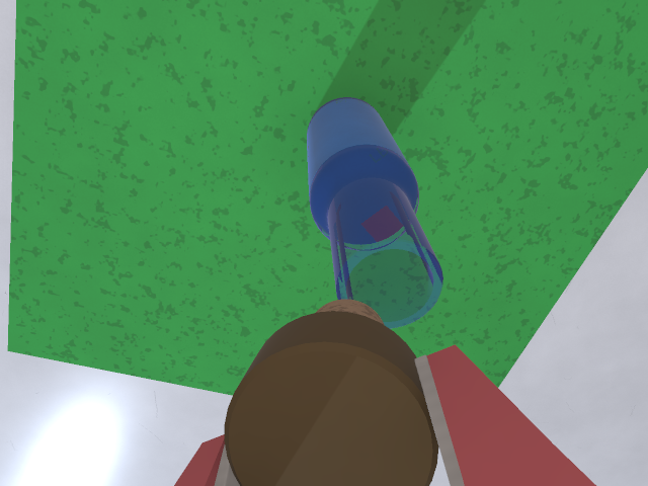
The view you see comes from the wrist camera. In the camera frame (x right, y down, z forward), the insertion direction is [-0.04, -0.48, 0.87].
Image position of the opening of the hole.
(389, 287)

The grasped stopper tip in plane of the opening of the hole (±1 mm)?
No

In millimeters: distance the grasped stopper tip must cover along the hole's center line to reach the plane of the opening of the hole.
19 mm

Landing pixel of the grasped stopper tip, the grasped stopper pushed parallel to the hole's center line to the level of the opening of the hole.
(340, 293)

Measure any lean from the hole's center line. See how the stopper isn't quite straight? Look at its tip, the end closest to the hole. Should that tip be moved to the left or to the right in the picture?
Left

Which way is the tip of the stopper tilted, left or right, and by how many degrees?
Right, 5 degrees

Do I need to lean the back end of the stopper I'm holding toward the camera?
No.

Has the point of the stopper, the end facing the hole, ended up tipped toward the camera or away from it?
Away from it
